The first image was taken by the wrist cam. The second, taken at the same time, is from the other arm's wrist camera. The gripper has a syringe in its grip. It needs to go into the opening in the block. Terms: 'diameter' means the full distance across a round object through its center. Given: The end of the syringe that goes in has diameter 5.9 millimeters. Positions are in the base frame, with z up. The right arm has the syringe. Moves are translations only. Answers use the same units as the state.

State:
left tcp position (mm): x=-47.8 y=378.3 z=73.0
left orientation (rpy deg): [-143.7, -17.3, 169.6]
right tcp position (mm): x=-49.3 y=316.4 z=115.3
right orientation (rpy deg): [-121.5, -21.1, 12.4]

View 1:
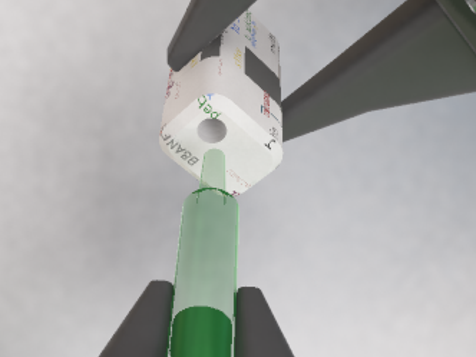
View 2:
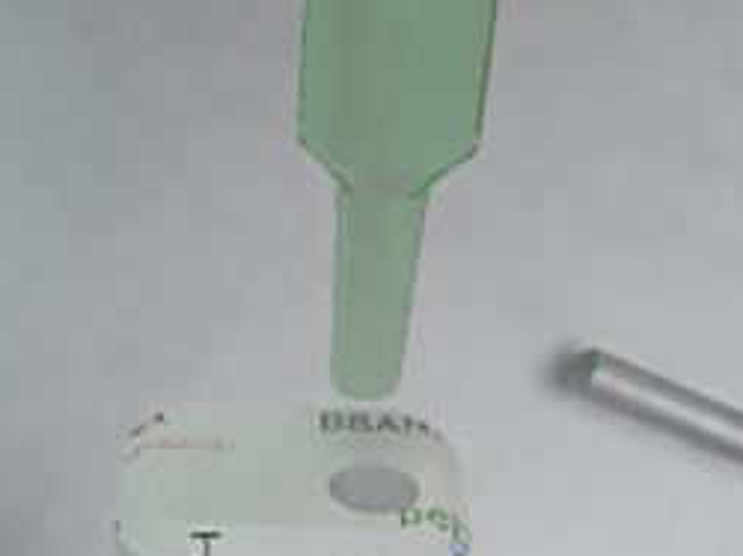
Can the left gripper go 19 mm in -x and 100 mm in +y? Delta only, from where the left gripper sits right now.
x=-19.0 y=100.0 z=0.0
